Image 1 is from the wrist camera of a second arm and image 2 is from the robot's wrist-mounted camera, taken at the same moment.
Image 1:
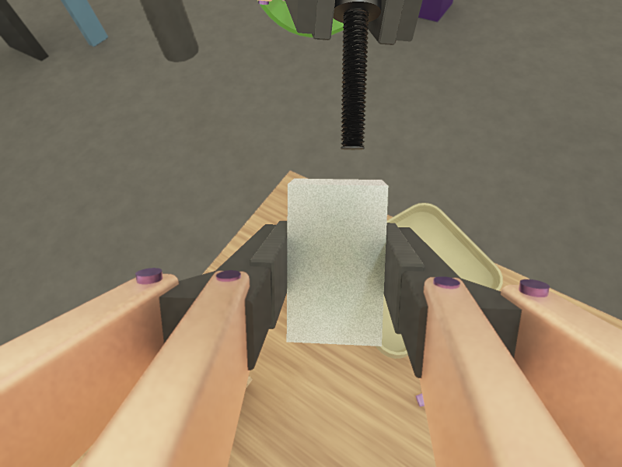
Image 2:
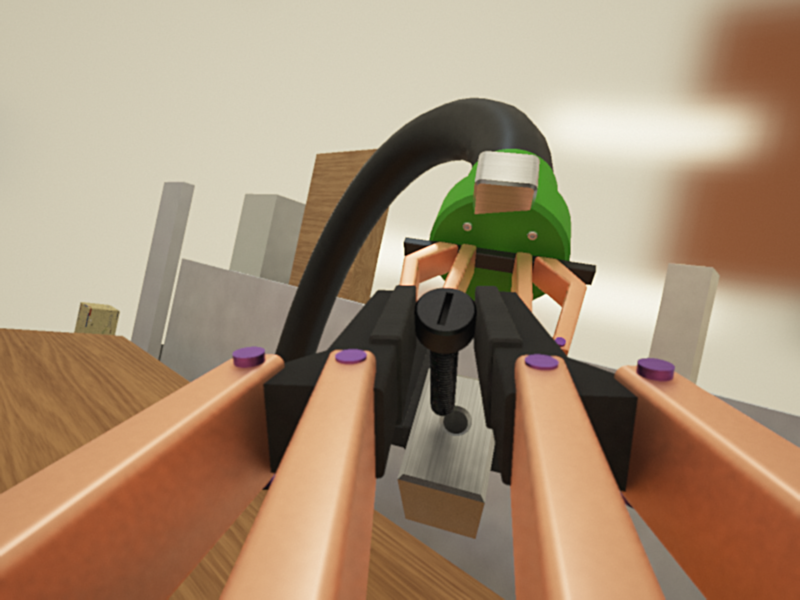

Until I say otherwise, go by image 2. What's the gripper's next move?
Move the held screw 4 mm right. Then guide it straight in.
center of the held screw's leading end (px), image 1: (352, 149)
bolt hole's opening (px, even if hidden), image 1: (338, 180)
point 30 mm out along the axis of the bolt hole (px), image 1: (340, 84)
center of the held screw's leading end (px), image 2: (442, 405)
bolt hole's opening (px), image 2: (455, 420)
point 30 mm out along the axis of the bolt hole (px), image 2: (458, 374)
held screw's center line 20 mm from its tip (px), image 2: (443, 372)
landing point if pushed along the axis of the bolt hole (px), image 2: (442, 419)
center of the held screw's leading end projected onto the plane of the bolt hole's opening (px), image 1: (351, 180)
